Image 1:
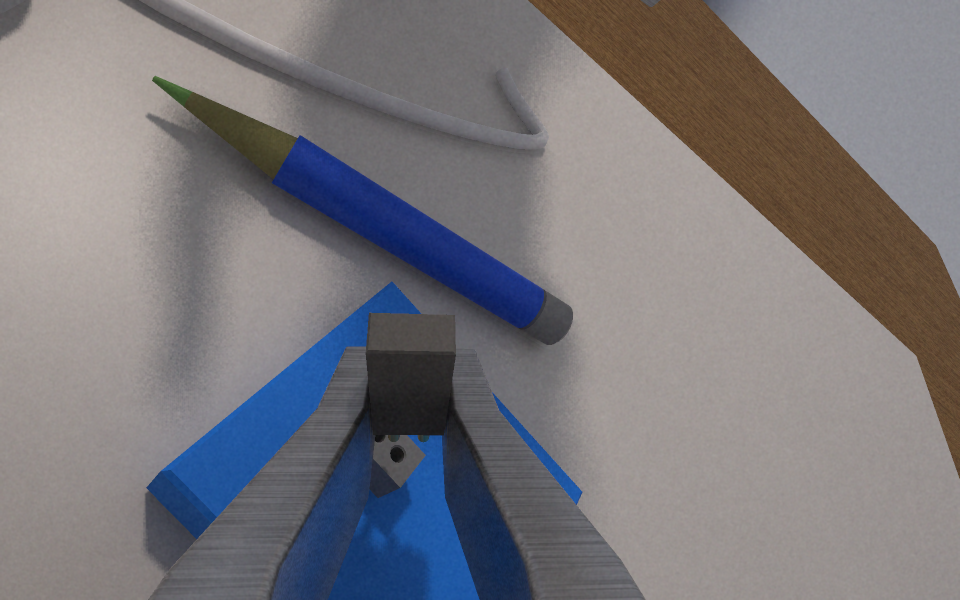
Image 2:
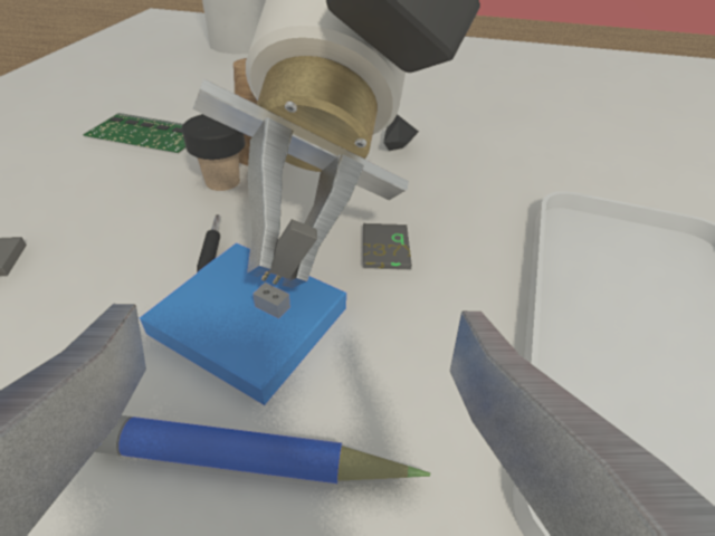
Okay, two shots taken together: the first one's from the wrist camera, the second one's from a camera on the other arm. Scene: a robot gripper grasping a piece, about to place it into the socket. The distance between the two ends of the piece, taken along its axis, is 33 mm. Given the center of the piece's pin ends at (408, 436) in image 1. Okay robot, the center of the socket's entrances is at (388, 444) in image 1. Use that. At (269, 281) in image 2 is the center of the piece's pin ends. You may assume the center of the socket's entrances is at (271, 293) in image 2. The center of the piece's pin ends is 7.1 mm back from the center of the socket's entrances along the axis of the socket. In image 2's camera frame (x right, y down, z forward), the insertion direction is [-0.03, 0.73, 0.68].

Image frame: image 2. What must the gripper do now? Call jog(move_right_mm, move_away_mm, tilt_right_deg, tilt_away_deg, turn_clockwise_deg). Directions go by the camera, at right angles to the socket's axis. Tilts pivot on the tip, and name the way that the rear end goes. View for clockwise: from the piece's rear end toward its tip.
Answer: jog(0.1, -0.7, -29, 8, 37)

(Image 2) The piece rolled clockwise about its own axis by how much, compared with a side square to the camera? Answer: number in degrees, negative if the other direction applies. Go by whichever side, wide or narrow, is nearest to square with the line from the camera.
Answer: -22
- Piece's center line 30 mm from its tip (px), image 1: (411, 346)
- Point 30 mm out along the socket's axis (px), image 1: (486, 387)
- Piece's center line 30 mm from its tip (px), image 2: (300, 234)
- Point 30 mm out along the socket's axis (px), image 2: (264, 240)
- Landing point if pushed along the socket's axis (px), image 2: (270, 292)
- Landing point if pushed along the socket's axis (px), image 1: (389, 447)
